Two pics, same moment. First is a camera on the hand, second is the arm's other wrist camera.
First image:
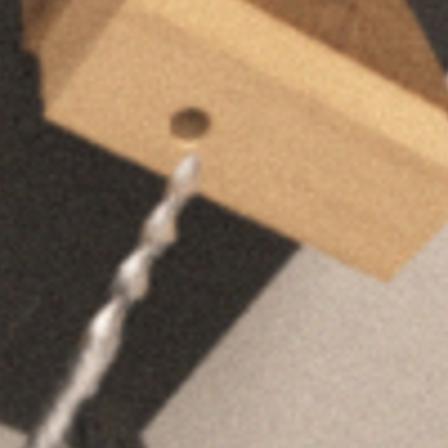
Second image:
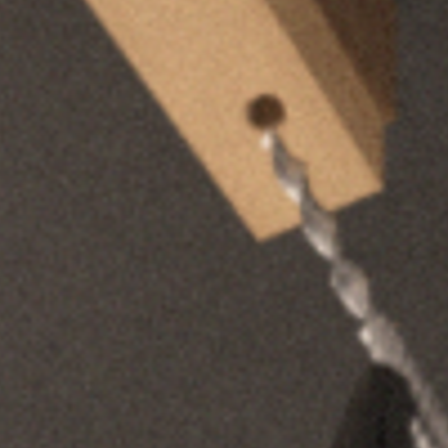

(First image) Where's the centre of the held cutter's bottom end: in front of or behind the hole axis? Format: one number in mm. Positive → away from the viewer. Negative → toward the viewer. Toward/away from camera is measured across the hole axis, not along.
1.6
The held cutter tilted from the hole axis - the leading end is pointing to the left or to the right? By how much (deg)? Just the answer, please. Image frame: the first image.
Right, 25°
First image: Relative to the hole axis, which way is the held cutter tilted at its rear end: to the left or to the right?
Left
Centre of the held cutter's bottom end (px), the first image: [193, 166]
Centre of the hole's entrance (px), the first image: [190, 127]
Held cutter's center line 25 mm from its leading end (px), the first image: [134, 276]
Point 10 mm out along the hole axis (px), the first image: [198, 165]
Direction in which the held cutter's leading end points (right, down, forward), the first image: [0.42, -0.65, 0.63]
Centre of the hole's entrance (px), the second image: [267, 113]
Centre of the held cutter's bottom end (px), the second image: [271, 134]
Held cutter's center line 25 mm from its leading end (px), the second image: [336, 253]
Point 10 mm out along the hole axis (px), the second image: [262, 151]
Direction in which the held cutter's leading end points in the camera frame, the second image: [-0.38, -0.70, 0.60]
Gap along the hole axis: 7.6 mm
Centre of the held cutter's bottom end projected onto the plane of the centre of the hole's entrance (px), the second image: [274, 105]
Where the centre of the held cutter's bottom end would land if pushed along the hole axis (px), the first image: [187, 137]
